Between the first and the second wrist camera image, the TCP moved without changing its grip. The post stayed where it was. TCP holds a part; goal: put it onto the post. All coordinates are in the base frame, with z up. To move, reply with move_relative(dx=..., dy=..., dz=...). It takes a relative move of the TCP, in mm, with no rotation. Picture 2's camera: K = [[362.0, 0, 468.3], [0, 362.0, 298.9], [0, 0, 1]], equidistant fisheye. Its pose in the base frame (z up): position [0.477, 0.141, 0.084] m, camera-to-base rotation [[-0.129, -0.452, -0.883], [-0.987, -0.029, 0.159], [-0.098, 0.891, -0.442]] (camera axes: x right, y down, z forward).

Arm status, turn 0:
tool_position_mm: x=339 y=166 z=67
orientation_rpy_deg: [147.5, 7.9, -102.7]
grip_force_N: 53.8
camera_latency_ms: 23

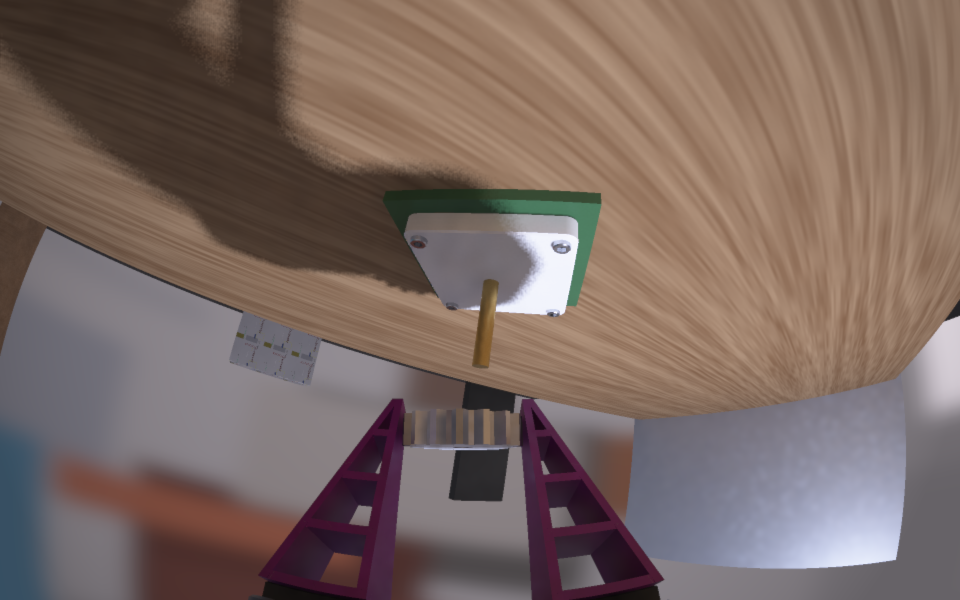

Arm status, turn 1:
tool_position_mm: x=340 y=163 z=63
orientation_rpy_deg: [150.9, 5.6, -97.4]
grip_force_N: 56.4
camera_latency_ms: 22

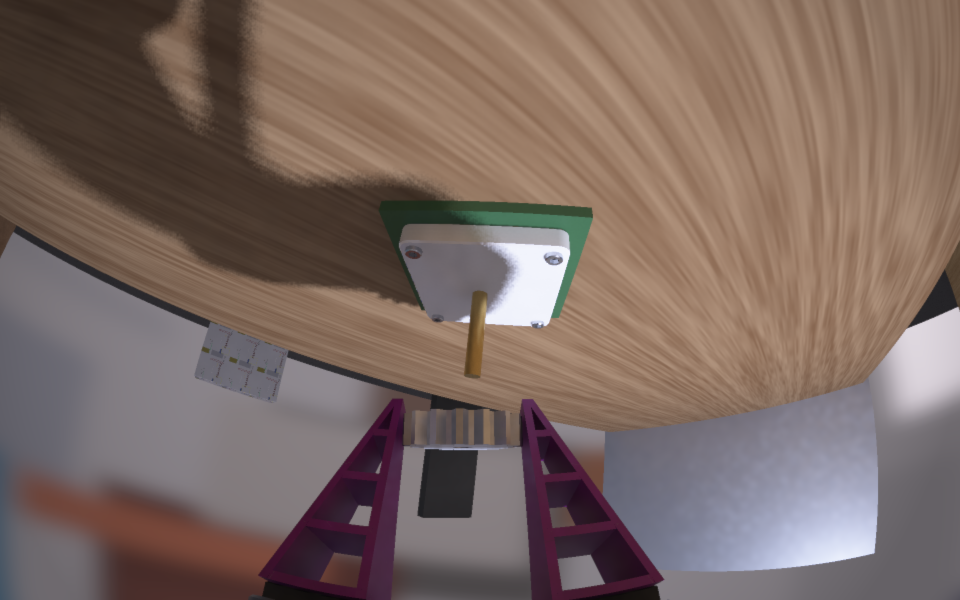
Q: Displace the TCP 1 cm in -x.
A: move_relative(dx=-10, dy=0, dz=0)
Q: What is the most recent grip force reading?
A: 56.4 N
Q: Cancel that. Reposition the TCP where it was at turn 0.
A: move_relative(dx=-1, dy=3, dz=4)
